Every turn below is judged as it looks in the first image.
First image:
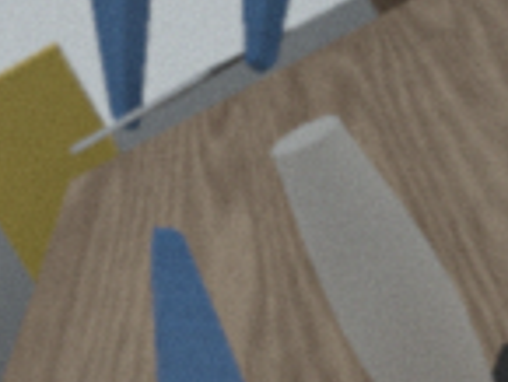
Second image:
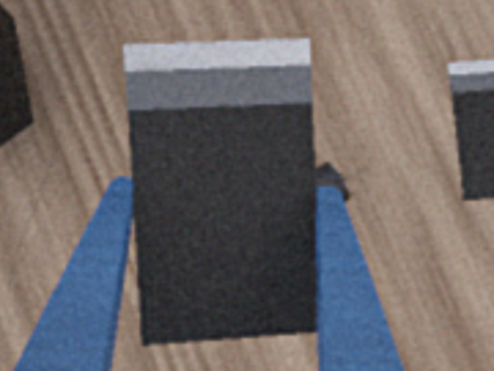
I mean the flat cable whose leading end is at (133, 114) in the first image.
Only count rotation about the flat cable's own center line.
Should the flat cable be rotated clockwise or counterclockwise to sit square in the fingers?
clockwise
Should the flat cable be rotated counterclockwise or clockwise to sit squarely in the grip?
clockwise
